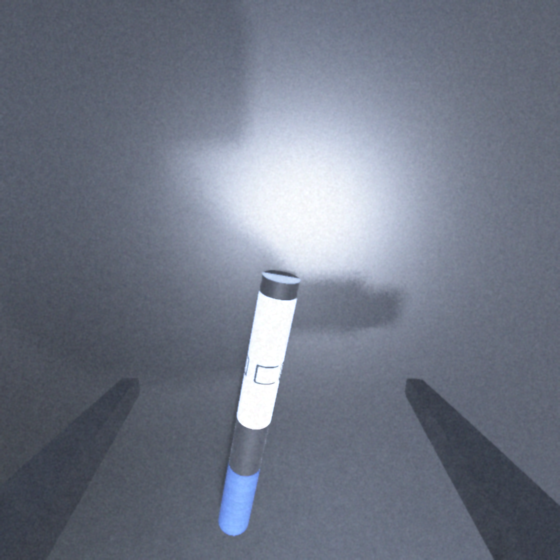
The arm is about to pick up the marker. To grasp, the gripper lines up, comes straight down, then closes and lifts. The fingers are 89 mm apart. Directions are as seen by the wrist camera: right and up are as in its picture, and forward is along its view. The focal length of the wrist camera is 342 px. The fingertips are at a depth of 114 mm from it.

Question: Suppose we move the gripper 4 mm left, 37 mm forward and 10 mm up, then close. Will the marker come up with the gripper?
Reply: Yes.

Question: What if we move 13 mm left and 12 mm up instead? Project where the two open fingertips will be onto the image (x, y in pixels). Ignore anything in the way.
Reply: [98, 348] and [365, 349]

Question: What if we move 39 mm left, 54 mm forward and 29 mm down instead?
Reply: [105, 409] and [287, 409]
